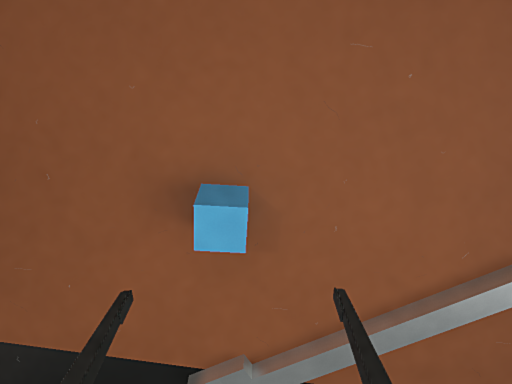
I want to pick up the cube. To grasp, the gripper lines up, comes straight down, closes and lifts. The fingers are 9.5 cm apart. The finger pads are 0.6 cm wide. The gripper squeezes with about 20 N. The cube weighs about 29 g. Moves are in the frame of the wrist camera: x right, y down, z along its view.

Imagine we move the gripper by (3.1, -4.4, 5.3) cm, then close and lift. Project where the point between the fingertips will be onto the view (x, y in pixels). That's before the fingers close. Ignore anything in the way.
(288, 199)

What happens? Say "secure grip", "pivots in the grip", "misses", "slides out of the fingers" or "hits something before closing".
hits something before closing
